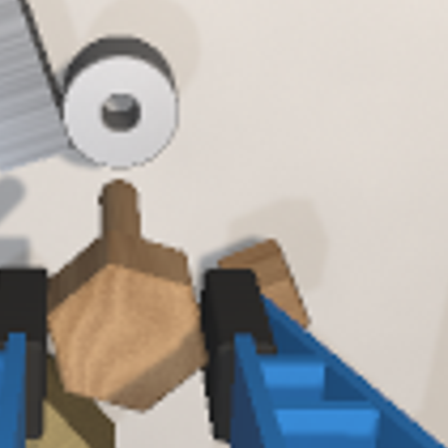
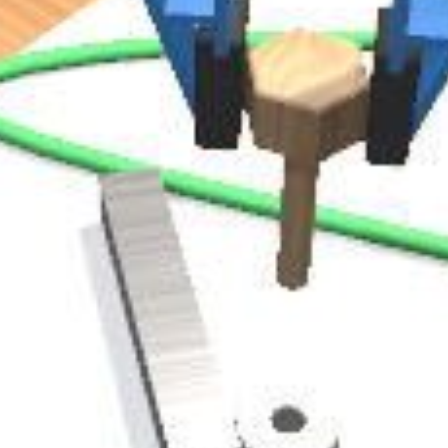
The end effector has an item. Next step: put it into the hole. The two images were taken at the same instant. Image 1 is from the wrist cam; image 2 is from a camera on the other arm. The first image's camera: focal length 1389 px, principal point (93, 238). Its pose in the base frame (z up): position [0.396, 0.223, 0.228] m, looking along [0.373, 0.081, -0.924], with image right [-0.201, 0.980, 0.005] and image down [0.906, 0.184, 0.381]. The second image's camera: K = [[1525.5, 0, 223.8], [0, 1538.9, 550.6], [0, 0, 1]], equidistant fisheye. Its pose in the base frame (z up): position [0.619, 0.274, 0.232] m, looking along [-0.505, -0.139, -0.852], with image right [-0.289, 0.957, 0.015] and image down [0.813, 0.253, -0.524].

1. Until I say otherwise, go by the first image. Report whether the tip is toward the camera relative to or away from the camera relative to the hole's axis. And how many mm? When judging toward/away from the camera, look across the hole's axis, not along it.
Away, 0.2 mm
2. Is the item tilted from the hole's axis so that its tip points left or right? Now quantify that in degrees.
0.0°
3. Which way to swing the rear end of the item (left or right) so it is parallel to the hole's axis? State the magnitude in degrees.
0.0°
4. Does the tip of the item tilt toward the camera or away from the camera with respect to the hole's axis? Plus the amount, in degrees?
0.0°
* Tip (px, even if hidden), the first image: (118, 196)
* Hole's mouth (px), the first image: (120, 113)
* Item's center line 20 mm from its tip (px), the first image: (122, 253)
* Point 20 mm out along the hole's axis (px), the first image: (123, 153)
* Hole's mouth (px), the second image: (288, 419)
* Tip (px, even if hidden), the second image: (292, 280)
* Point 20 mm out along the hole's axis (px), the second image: (294, 348)
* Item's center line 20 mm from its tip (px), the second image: (299, 190)
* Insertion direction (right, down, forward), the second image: [-0.02, 0.52, 0.85]
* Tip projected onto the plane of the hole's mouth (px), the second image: (282, 420)
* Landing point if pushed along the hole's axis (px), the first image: (113, 114)
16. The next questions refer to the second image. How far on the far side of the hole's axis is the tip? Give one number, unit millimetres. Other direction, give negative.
-0.3
